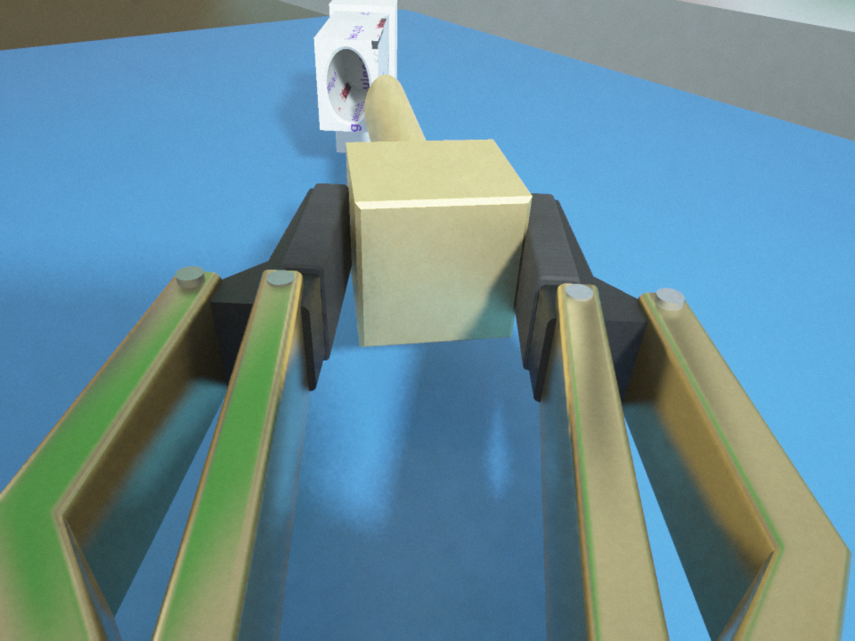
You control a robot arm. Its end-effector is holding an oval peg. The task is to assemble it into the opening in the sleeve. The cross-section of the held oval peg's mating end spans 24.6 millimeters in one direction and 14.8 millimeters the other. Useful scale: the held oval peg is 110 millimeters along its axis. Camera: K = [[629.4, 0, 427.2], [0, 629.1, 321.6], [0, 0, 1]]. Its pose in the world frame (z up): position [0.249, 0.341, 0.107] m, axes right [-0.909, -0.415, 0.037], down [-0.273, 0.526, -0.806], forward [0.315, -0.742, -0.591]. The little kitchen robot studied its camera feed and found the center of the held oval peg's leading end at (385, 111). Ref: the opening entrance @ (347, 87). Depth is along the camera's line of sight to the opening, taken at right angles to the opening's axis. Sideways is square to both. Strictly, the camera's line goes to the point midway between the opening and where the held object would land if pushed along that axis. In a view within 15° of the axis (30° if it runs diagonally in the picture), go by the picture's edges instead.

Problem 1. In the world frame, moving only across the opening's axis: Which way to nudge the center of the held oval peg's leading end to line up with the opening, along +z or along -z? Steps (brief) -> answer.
Move right ≈ -14.9 mm, along [-0.86, -0.37, -0.35]
Move farther from the camera ≈ -0.4 mm, along [0.32, 0.13, -0.94]
z: -14.9 × -0.35 + -0.4 × -0.94 = 5.6 mm
Answer: +z
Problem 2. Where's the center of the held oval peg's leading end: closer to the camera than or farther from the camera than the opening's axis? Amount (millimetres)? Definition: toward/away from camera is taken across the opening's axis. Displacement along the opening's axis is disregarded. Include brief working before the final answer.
Tip at (385, 111), opening at (347, 87)
Gap along the axis ≈ 6.9 mm
Pushed straight in, it lands at (387, 105)
Its miss has a component of 1.1 px farther from the camera
Scale that way ≈ 2.84 px/mm
Offset = 1.1 / 2.84 = 0.4 mm
Answer: Farther, 0.4 mm
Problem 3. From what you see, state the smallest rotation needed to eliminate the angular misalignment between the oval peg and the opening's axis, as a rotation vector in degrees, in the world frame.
[-1, 0, -11]
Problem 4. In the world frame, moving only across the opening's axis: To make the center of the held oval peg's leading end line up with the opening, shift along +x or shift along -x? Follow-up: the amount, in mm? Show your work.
Move right ≈ -14.9 mm, along [-0.86, -0.37, -0.35]
Move farther from the camera ≈ -0.4 mm, along [0.32, 0.13, -0.94]
x: -14.9 × -0.86 + -0.4 × 0.32 = 12.7 mm
Answer: +x, 12.7 mm
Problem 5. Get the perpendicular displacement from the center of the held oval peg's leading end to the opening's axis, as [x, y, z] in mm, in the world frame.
[12.8, 5.4, 5.5]
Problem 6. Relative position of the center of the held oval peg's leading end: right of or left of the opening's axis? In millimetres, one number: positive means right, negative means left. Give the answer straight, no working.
14.9
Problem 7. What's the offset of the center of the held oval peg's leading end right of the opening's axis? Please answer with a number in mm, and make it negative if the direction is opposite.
14.9
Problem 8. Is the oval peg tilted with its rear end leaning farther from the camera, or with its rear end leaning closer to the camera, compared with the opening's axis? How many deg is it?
Closer, 4°
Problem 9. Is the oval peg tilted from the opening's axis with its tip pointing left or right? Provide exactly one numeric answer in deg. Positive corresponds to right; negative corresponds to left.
-10
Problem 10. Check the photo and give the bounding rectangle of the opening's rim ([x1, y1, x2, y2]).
[326, 49, 369, 122]
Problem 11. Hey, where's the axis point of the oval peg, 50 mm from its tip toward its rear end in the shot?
(404, 167)
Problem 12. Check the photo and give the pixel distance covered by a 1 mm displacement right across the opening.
3.0
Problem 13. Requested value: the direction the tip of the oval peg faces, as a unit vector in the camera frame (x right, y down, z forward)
[-0.16, -0.58, 0.80]
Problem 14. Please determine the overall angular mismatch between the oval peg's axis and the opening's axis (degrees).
11°
